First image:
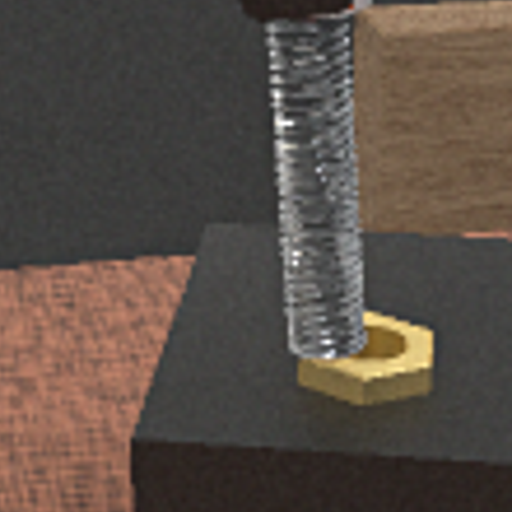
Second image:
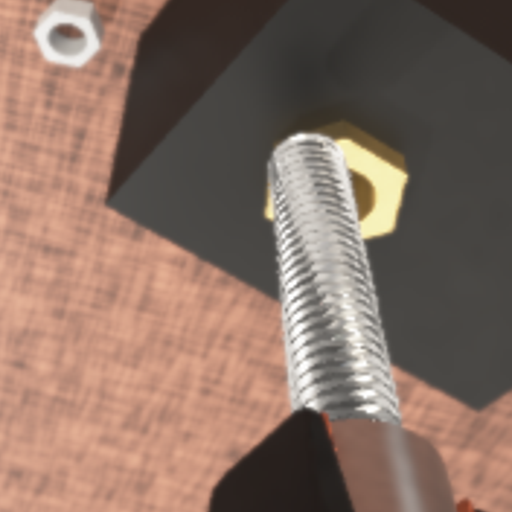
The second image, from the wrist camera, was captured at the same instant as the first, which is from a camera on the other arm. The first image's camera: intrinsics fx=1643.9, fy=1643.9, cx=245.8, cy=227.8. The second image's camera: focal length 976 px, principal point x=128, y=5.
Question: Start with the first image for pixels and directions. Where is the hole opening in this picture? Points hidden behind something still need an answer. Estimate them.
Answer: x=366, y=342
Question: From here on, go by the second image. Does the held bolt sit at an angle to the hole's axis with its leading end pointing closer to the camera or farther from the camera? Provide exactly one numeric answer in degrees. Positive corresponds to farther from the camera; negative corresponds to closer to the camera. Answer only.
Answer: 3.4
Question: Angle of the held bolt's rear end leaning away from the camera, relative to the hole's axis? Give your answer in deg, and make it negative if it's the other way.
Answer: -3.4
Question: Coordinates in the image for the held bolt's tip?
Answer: x=307, y=163
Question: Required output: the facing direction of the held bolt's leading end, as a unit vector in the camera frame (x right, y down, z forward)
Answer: [0.07, -0.47, 0.88]
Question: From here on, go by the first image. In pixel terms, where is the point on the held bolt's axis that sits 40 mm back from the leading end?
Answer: x=312, y=96
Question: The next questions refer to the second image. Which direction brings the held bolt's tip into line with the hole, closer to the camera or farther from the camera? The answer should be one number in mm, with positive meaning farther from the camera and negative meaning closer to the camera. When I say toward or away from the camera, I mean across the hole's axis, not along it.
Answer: 11.0
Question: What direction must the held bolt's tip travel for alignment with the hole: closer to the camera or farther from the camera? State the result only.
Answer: farther
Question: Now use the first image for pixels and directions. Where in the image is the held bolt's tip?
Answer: x=327, y=345
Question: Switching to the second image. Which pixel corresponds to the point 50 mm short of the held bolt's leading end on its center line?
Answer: x=350, y=450
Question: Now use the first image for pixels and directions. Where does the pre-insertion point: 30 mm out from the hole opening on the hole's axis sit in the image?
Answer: x=374, y=166
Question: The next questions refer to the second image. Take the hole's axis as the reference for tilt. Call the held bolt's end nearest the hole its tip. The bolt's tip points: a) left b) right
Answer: a
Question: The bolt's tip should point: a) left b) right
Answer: b
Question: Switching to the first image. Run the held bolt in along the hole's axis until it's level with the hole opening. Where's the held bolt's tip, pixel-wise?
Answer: x=326, y=369
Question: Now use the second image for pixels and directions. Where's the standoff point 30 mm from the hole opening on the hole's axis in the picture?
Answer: x=347, y=352
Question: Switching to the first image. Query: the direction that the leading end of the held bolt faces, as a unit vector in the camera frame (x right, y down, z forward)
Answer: [0.07, 0.93, 0.37]
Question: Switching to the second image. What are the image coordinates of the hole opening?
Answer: x=334, y=197
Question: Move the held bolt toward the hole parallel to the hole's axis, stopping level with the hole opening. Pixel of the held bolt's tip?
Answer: x=306, y=145
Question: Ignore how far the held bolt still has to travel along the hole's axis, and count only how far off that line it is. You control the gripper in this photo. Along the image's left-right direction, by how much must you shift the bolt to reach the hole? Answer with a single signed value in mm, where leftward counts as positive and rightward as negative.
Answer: -3.9 mm
